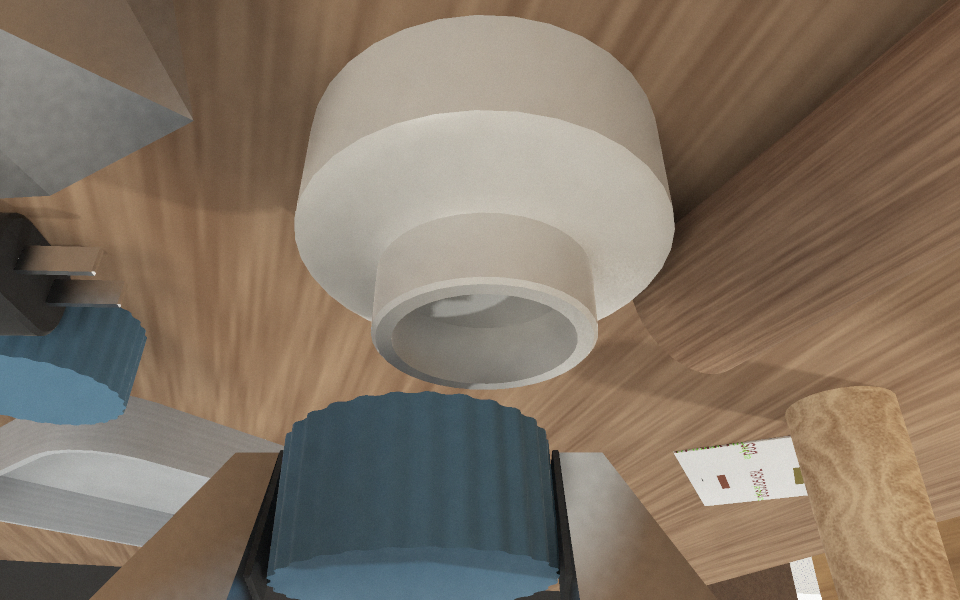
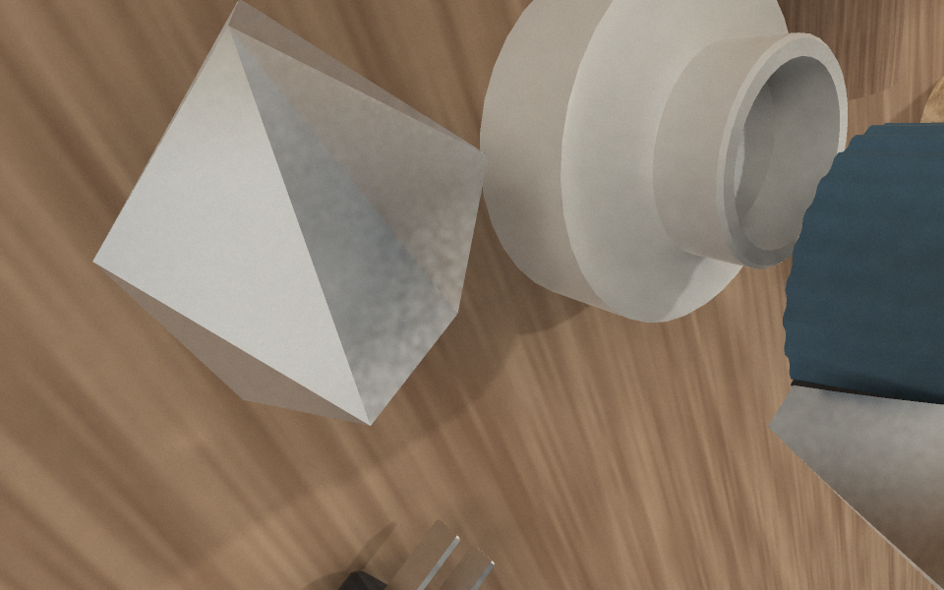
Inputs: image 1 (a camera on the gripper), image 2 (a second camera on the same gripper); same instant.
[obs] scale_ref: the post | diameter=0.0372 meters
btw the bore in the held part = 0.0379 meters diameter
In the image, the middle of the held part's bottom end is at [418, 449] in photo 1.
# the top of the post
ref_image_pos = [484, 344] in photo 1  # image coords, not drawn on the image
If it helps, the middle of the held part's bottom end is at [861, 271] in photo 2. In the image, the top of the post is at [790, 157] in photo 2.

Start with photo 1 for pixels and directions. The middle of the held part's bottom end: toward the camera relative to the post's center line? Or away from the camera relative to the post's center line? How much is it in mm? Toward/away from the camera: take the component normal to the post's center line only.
Away, 11.9 mm

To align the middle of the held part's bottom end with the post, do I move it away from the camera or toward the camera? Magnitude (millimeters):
Toward, 11.9 mm

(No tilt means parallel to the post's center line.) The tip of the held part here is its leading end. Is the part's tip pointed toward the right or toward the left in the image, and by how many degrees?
Toward the left, 2°

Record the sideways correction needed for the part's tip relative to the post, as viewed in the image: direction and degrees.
Right, 2°

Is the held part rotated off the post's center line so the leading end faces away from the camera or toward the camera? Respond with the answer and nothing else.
Away

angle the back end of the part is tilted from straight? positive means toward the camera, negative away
+2°

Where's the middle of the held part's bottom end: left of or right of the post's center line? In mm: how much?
Left, 10.5 mm

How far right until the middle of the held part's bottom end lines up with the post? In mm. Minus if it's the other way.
10.5
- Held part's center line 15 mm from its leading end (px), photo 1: [417, 541]
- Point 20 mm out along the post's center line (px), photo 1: [484, 462]
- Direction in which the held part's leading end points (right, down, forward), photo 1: [-0.03, -0.83, 0.55]
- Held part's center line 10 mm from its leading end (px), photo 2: [936, 283]
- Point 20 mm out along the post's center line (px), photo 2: [930, 169]
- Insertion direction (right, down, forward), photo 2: [-0.59, -0.26, 0.77]
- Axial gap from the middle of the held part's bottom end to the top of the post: 13.9 mm
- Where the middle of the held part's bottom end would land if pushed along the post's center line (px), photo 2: [774, 253]
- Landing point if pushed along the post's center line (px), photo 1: [422, 374]
